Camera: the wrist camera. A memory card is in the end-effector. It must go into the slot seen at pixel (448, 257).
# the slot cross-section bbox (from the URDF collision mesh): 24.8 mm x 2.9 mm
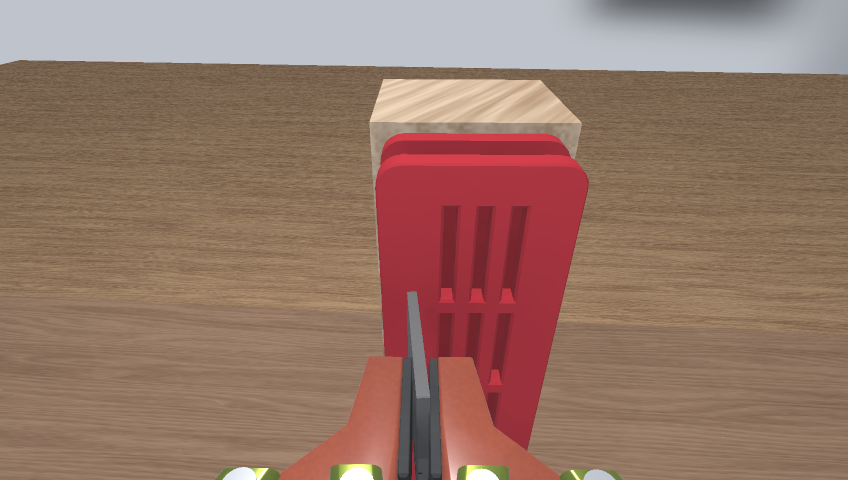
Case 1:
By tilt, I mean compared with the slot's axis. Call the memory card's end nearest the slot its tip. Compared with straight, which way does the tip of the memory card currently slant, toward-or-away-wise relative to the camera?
Away from the camera
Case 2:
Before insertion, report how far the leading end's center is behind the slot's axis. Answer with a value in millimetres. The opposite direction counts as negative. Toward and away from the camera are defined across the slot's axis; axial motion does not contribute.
17.8
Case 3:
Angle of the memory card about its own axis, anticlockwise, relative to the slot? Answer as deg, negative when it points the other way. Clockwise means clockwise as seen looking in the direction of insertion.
0
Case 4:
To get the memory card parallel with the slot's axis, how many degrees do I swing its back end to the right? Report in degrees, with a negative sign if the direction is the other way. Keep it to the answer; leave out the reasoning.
-5
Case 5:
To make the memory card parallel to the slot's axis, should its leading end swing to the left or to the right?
Right
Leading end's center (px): x=412, y=336
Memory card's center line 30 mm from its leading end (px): x=422, y=443
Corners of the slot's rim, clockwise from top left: x=444, y=208, x=458, y=208, x=452, y=301, x=440, y=301
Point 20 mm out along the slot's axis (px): x=454, y=321
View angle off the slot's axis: 35 degrees
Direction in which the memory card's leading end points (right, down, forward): [-0.07, -0.39, 0.92]
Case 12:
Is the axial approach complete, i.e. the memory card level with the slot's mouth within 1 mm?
No
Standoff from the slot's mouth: 5.9 mm
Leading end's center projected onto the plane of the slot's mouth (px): x=412, y=318
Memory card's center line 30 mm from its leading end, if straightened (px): x=408, y=463
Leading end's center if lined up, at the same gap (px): x=450, y=274
